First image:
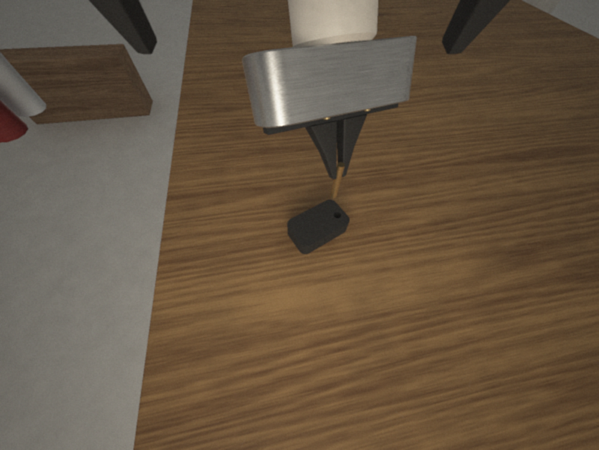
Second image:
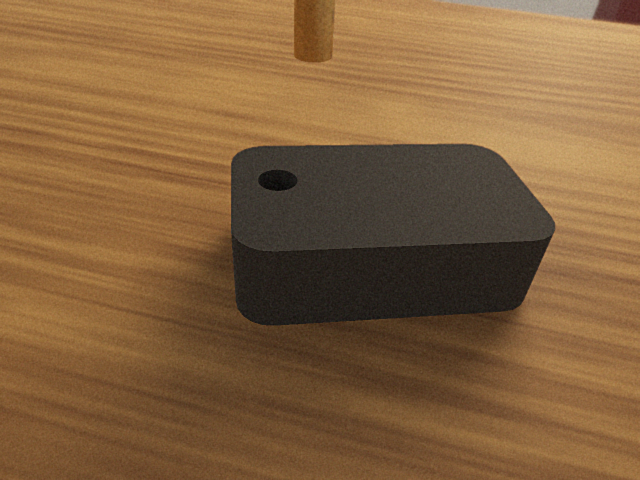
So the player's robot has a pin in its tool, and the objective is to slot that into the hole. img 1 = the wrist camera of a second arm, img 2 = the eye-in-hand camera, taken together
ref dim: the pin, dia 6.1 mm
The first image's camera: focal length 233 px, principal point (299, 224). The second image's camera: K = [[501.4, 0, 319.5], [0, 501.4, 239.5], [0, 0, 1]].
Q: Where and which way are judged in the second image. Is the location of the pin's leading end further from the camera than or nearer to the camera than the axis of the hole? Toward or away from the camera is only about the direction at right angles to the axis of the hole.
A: Nearer
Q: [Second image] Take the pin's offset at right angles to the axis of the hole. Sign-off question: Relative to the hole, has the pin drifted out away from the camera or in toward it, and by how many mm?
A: In toward the camera, 7 mm
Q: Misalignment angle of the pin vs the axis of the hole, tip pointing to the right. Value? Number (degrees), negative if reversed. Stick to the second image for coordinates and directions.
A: +1
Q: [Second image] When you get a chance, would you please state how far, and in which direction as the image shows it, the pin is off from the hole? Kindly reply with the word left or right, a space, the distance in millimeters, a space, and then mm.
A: right 6 mm
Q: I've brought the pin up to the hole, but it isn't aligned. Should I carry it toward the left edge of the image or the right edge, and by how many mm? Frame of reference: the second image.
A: The left edge, 6 mm
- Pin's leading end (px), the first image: (333, 195)
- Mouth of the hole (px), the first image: (337, 215)
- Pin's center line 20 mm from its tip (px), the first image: (337, 181)
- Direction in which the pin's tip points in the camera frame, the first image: [-0.04, 0.55, 0.83]
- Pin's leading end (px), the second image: (313, 55)
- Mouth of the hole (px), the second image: (277, 179)
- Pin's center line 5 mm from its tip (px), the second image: (314, 22)
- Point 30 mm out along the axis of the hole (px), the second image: (278, 24)
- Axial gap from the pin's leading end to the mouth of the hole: 28 mm
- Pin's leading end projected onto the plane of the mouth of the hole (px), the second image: (305, 200)
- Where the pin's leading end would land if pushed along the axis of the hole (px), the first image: (329, 212)
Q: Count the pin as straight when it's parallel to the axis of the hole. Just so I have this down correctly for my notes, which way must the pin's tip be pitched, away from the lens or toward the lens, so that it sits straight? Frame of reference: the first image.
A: Away
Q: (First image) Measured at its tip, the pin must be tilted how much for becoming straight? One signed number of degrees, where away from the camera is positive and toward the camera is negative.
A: +2°
